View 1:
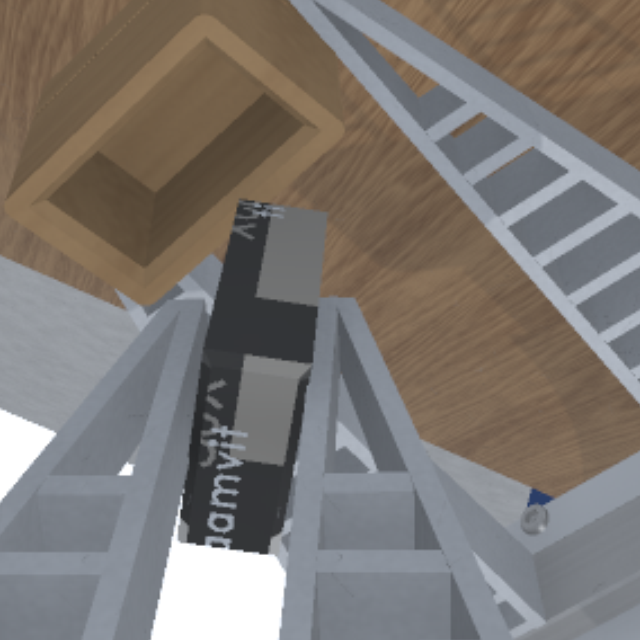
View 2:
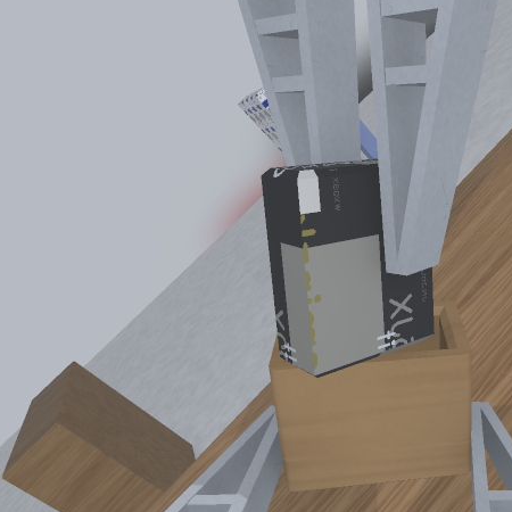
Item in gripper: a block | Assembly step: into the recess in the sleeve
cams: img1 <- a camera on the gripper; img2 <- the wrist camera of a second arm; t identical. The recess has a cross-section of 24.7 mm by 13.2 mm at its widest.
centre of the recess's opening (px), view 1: (173, 169)
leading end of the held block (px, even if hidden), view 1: (270, 286)
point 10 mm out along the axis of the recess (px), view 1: (165, 228)
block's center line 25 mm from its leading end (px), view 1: (242, 453)
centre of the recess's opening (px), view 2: (370, 331)
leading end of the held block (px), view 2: (360, 350)
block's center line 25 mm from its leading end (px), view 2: (348, 173)
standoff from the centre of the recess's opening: 4.9 mm
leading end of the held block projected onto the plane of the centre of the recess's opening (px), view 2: (363, 380)
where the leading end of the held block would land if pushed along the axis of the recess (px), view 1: (270, 256)
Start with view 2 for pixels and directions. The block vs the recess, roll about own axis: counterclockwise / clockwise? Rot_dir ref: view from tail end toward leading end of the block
counterclockwise
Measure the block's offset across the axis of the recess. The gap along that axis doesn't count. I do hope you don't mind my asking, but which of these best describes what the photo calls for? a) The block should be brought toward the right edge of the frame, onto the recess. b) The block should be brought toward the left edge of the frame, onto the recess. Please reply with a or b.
a
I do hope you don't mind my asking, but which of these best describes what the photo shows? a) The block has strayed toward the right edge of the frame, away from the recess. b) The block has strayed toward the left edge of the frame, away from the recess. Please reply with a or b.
b
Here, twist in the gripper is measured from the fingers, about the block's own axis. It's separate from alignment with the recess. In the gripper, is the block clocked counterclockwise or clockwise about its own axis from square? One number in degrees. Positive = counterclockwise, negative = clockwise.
-11
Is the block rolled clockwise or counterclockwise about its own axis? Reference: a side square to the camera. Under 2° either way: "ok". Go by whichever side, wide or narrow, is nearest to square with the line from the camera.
counterclockwise
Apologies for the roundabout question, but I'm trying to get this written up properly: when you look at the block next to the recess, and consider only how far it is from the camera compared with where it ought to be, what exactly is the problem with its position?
It's too close to the camera
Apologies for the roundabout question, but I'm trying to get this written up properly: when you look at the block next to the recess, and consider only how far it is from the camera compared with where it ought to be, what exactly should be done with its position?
Move it farther from the camera
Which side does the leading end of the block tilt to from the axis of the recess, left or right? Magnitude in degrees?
left, 1°
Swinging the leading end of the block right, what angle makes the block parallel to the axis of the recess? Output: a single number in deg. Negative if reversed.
1
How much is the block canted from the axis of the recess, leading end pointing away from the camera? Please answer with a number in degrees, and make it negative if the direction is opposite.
-8
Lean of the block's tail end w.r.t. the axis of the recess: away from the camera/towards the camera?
away
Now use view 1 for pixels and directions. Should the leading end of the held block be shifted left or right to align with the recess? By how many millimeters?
left, 10.6 mm
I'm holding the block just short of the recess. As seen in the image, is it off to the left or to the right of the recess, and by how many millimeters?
To the right, 10.6 mm
